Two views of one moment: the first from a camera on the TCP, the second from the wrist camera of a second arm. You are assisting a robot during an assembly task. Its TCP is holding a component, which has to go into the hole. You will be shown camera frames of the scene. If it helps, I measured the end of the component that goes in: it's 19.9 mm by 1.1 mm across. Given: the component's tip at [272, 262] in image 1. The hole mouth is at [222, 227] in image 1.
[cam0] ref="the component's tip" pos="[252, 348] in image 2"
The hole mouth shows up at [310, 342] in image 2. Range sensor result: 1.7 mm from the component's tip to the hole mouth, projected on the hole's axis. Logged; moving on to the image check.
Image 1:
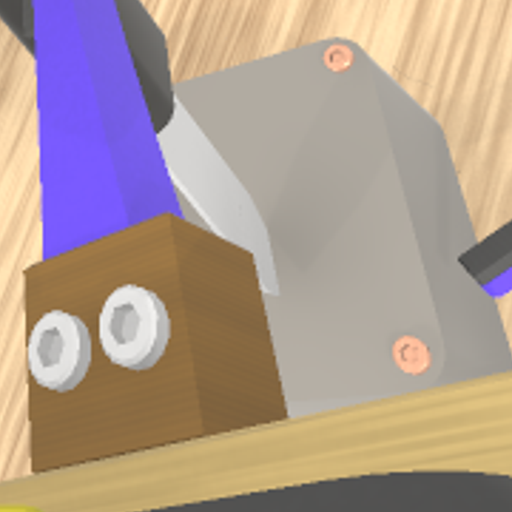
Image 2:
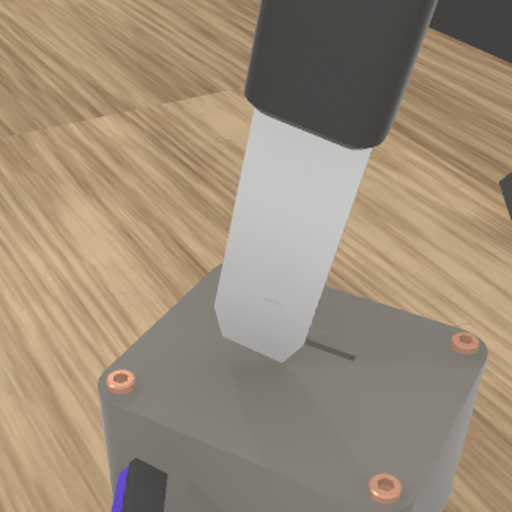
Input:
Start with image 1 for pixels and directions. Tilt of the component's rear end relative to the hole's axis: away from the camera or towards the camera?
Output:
Away
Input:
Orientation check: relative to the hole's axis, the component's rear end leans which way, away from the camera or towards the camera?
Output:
Away
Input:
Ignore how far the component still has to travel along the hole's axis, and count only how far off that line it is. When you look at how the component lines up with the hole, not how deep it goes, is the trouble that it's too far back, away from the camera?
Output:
No
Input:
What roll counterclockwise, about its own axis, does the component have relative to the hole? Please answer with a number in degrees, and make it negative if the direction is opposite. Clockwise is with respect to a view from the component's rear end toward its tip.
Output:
6
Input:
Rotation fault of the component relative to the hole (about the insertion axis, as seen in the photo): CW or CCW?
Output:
CCW
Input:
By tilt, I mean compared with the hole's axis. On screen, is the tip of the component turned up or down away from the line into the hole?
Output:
down
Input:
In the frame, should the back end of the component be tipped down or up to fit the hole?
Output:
down
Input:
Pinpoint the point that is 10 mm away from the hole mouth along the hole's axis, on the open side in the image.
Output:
[199, 214]
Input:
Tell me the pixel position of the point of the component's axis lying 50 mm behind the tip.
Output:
[160, 118]
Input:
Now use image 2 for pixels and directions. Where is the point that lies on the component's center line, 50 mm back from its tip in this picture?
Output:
[304, 159]
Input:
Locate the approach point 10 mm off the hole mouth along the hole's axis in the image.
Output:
[314, 304]
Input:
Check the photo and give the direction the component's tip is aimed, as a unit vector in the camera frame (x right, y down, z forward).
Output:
[-0.17, 0.62, 0.77]
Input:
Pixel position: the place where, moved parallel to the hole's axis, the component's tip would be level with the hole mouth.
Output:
[252, 354]
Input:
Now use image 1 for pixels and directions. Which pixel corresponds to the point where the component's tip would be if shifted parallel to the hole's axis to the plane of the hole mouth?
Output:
[276, 264]
